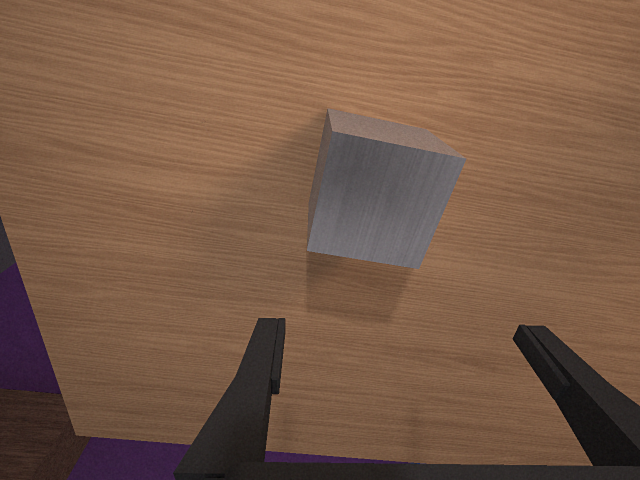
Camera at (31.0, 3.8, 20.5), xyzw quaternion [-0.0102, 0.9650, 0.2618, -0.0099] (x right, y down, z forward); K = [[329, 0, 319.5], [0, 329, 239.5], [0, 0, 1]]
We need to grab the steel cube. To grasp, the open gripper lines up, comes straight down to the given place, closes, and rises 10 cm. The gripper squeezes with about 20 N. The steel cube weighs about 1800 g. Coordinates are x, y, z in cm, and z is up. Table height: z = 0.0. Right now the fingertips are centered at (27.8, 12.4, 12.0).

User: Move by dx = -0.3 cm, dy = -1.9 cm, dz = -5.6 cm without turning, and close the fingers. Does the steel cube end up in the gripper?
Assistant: No.

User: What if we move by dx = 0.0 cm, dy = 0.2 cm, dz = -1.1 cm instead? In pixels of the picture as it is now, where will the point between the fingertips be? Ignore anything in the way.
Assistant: (394, 309)

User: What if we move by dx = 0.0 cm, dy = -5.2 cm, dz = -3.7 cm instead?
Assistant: (400, 156)

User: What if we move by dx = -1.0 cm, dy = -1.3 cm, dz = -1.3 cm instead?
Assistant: (425, 277)

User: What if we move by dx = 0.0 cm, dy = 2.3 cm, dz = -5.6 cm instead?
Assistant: (371, 283)
